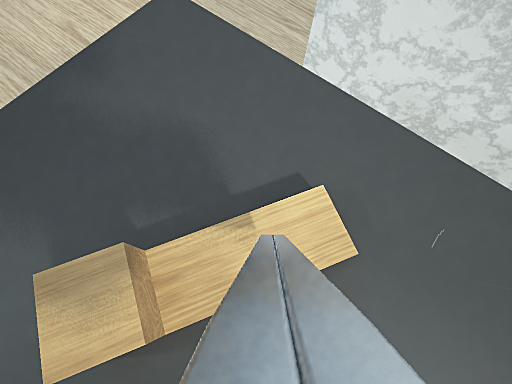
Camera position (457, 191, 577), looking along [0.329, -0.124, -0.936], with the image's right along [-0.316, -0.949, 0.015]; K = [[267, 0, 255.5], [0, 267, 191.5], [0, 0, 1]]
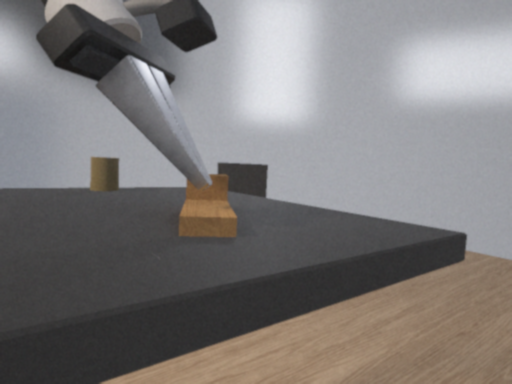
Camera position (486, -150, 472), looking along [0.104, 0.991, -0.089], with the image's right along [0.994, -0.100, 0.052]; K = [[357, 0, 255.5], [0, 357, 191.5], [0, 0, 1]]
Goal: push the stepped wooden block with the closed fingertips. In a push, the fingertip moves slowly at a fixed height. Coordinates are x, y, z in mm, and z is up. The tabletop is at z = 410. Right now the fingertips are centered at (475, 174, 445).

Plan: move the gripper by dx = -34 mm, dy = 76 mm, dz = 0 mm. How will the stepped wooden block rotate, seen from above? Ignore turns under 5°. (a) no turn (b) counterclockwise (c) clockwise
a

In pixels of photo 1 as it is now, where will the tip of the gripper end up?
(128, 377)

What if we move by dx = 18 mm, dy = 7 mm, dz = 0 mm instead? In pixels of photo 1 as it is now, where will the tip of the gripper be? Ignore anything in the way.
(246, 213)
